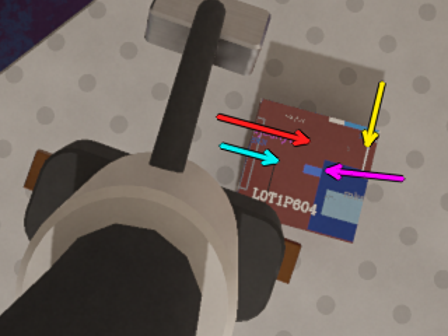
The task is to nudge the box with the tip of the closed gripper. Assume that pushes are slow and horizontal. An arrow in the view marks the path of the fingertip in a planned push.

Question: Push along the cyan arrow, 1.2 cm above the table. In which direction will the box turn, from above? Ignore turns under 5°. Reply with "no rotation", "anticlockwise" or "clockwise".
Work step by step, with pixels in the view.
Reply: The push goes from (222, 145) to (275, 160).
In the view, it goes mostly right.
The center of mass is at (305, 168).
The push's line passes through the center of mass.
Pushing right, through the center of mass, slides it with almost no turn.
Answer: no rotation
